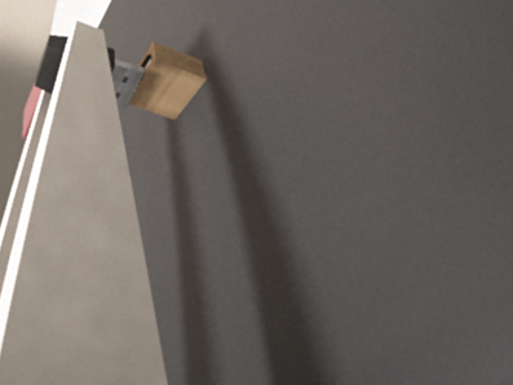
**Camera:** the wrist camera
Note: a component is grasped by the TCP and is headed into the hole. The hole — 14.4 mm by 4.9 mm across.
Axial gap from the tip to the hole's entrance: 0.1 cm
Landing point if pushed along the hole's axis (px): (137, 87)
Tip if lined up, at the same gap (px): (137, 71)
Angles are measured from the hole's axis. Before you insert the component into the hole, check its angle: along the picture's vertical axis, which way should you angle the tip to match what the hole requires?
Down
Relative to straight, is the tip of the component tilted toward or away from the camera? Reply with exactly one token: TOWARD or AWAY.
TOWARD
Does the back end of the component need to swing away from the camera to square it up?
No
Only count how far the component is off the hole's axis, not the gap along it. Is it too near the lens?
Yes
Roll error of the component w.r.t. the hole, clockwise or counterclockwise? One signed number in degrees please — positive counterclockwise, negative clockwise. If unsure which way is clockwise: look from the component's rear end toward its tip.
1.9
